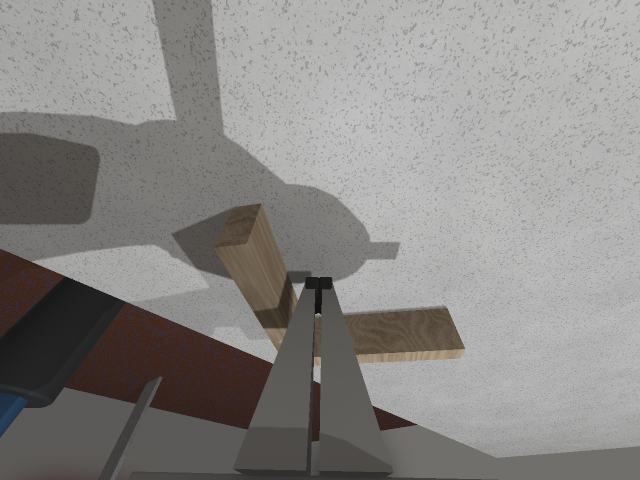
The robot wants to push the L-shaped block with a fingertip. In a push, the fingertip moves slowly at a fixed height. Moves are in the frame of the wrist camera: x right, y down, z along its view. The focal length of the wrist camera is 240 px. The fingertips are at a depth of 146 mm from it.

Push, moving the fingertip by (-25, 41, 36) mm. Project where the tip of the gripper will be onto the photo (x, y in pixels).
(285, 326)

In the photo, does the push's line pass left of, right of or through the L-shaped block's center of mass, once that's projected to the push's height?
Left of it

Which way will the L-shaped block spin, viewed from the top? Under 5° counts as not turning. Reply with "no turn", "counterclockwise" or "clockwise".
counterclockwise

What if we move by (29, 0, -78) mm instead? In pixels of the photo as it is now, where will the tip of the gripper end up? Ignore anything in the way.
(418, 328)

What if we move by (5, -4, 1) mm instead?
(326, 275)

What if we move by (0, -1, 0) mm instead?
(319, 279)

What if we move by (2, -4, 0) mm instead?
(321, 275)

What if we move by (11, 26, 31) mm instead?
(333, 309)
